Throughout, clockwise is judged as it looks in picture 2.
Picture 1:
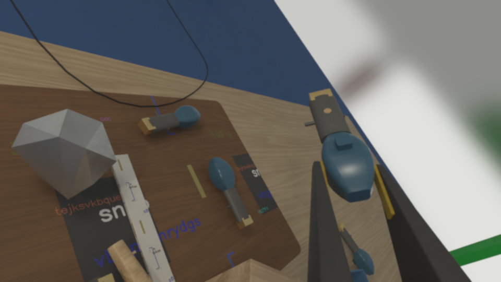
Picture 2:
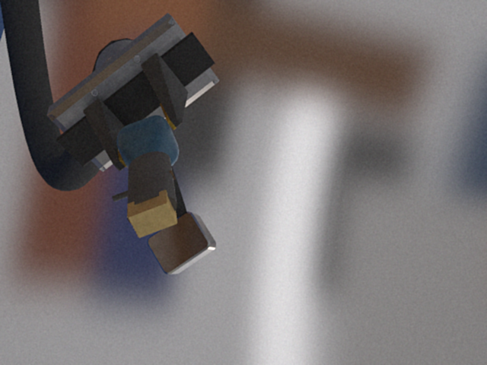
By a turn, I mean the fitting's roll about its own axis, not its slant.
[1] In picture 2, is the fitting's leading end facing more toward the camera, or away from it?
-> Toward
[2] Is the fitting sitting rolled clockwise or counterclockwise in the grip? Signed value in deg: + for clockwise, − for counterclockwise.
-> +16
